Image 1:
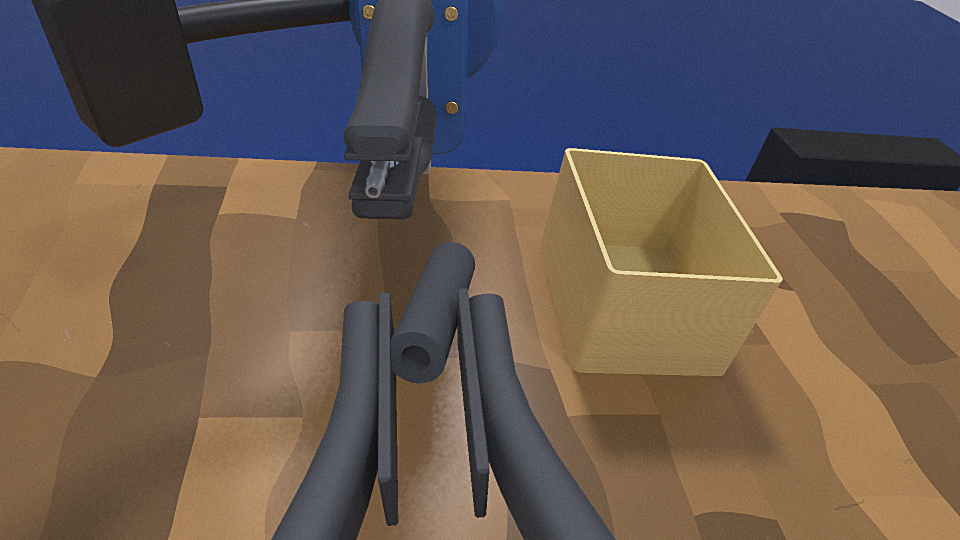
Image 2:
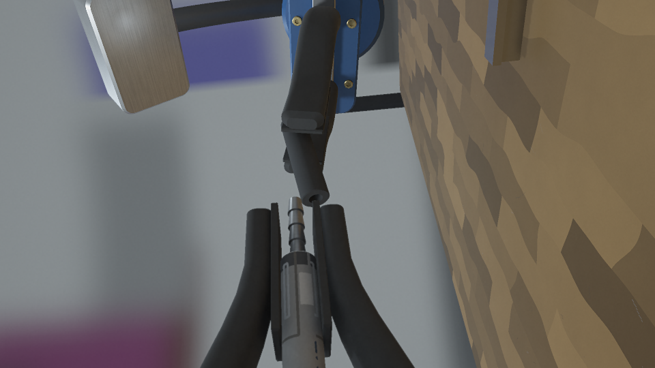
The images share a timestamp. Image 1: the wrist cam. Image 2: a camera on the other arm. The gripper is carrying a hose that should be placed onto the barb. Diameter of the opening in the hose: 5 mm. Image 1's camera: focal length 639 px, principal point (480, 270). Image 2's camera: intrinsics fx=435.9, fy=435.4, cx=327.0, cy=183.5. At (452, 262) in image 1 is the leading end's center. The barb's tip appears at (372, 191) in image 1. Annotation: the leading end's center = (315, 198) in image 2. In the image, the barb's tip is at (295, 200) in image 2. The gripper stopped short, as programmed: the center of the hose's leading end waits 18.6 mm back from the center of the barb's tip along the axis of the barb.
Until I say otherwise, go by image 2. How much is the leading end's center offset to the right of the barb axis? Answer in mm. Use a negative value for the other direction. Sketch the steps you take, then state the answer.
Leading end at (315, 198), barb at (295, 200)
Gap along the axis ≈ 18.6 mm
Pushed straight on, it lands at (320, 241)
Its miss has a component of 21.7 px right
Scale that way ≈ 3.29 px/mm
Offset = 21.7 / 3.29 = 6.6 mm
Final answer: 6.6
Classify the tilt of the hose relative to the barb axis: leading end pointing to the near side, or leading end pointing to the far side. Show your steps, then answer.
Leading end at (315, 198)
30 mm back along its center line: (297, 138)
If it were straight, that would be at (310, 143)
The difference has a component of 7.5 px to the near side
At about 1.96 px/mm, that's 7.5 / 1.96 = 3.8 mm
Its rear end leans asin(3.8 / 30) = 7° that way, so its leading end points to the far side
Final answer: far side
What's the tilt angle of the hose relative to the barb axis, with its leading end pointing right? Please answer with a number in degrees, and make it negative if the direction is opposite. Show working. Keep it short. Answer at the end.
Leading end at (315, 198)
30 mm back along its center line: (297, 138)
If it were straight, that would be at (310, 143)
The difference has a component of 12.3 px left
At about 2.53 px/mm, that's 12.3 / 2.53 = 4.9 mm
Its rear end leans asin(4.9 / 30) = 9° that way, so its leading end points right
Final answer: 9
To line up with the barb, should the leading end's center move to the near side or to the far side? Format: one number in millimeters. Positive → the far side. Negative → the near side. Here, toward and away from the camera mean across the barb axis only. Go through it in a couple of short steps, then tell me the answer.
Image 2: leading end at (315, 198), barb at (295, 200)
Image 1: leading end at (452, 262), barb at (372, 191)
Let g be the gap along the axis, d the offset away from image 2's camera, and s the offset to the right in image 2
s ≈ 6.6 mm
In image 2 it looks 0.3 mm out along the axis: 0.74 g - 0.68 d + 0.02 s = 0.3
In image 1 it looks 21.0 mm across the axis (right is positive): 0.96 d + 0.29 s = 21.0
Solving: g = 18.5 mm, d = 19.9 mm
Final answer: -19.9
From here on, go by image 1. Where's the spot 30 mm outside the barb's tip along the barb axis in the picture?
(351, 263)
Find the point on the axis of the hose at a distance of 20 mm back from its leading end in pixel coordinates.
(435, 306)
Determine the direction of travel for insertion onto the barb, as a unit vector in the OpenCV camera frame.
[0.01, -0.58, 0.81]
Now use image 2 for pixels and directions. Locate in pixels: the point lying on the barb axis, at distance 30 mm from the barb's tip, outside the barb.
(291, 135)
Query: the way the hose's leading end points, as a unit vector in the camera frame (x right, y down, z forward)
[0.25, 0.77, -0.59]
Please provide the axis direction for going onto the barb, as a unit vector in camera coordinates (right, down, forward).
[0.09, 0.71, -0.70]
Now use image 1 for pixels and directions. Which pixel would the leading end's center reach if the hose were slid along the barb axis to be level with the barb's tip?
(455, 219)
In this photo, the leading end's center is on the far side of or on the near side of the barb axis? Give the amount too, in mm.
far side, 3.4 mm
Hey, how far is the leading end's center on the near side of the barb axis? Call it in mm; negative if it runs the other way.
-3.4
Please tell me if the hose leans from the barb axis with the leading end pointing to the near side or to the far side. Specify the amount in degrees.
far side, 8 deg
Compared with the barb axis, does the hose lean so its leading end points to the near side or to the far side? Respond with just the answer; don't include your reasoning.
far side
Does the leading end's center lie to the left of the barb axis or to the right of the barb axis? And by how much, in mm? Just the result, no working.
right, 20.8 mm
